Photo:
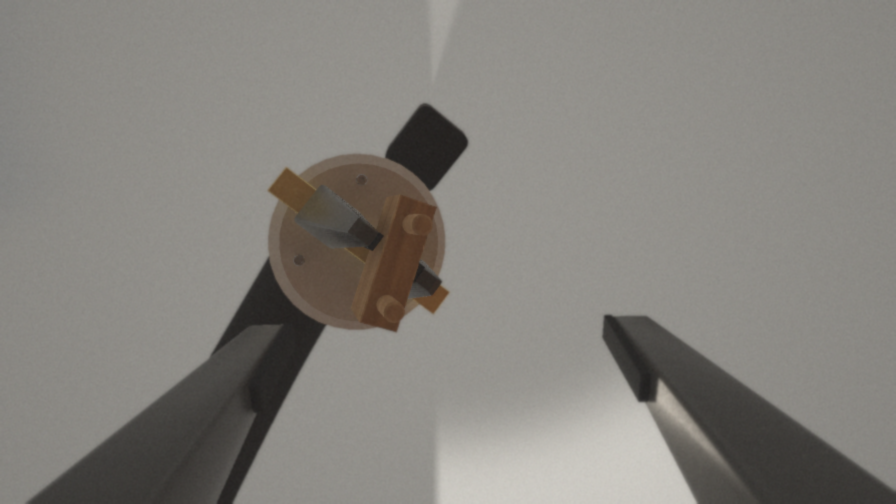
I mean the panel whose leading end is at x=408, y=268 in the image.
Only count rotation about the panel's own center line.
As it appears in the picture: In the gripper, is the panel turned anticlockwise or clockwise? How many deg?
anticlockwise, 20 degrees

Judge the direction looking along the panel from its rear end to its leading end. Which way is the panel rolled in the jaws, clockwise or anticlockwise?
clockwise
